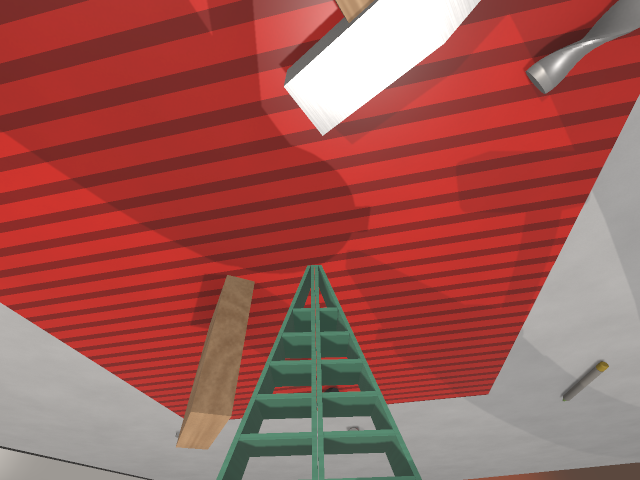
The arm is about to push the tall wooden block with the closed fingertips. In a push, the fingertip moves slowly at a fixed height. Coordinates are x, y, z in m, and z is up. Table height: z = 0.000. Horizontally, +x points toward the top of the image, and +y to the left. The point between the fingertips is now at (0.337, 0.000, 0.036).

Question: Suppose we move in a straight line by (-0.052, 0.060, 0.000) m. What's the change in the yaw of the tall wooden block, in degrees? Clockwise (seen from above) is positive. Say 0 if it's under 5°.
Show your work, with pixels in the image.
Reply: The push goes from (314, 276) to (218, 332).
In the image, it goes mostly left.
The center of mass is at (217, 358). Projected to the push's height, it's at (219, 349).
The push's line passes above the center of mass.
Pushing left, above the center of mass, turns it counterclockwise.
Answer: -27

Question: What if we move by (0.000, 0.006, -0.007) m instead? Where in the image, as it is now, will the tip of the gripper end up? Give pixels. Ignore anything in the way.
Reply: (302, 265)

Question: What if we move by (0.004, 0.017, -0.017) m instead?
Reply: (282, 248)

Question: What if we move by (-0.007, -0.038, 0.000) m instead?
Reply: (387, 283)

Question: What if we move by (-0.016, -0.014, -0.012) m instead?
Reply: (338, 278)

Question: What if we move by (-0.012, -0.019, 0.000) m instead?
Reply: (349, 290)

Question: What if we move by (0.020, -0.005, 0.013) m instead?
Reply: (326, 268)
